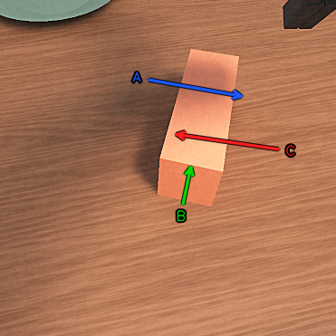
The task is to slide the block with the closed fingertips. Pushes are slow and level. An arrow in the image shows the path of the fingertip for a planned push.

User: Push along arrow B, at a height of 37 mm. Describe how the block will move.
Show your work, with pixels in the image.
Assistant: The push goes from [183, 203] to [190, 167].
In the image, it goes mostly up.
The center of mass is at [200, 121]. Projected to the push's height, it's at [202, 110].
The push's line passes through the center of mass.
Pushing up, through the center of mass, slides it with almost no turn.
Answer: It slides along with almost no turn.
